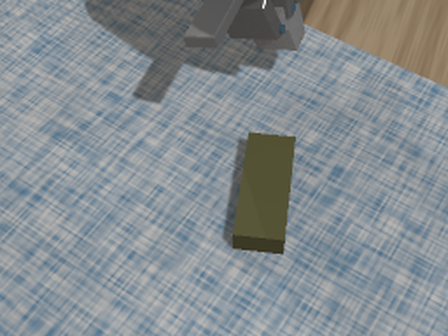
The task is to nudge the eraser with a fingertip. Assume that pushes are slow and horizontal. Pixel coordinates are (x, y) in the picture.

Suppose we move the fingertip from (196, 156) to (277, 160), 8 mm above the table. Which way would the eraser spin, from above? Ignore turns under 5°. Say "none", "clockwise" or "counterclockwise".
clockwise
